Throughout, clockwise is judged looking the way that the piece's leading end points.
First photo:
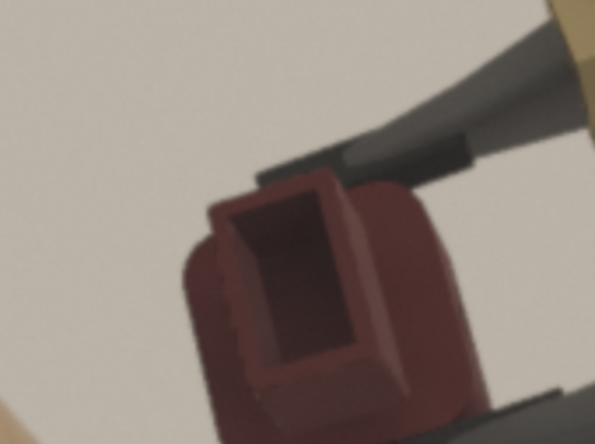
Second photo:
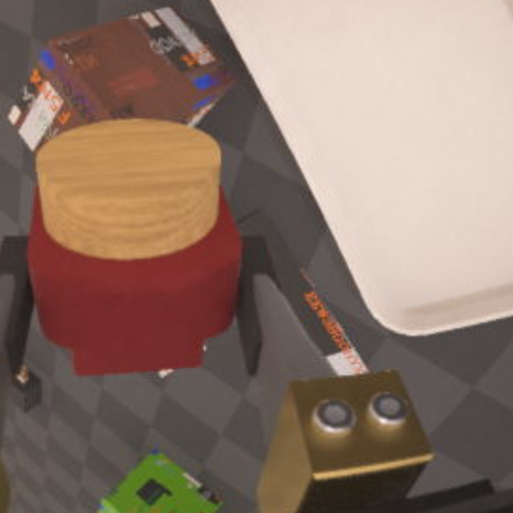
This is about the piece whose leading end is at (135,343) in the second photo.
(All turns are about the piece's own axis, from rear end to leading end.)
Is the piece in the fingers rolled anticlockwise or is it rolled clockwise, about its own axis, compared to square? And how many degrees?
4.3 degrees anticlockwise
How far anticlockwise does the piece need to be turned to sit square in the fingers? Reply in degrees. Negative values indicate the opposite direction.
-4.3
